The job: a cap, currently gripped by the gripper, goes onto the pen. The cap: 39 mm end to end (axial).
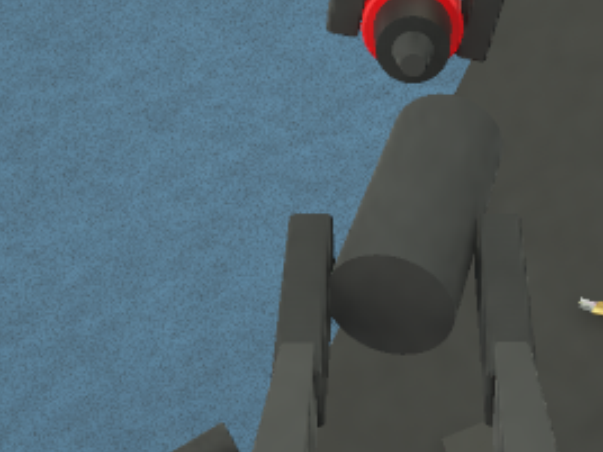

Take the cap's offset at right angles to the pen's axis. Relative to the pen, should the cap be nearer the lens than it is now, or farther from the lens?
Nearer
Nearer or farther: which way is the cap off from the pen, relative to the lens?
Farther
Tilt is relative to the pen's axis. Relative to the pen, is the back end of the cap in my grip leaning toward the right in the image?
No
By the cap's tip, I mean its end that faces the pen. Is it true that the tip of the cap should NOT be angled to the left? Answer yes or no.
no
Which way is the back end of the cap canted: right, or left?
It's canted left.
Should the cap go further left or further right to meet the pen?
left
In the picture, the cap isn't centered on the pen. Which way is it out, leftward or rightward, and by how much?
Rightward, 5.3 mm
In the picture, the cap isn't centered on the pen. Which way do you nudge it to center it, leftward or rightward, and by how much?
Leftward, 5.3 mm
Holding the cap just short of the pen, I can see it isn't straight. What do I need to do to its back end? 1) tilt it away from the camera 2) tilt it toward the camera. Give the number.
2
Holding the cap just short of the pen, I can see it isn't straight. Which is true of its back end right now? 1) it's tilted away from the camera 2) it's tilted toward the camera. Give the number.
1
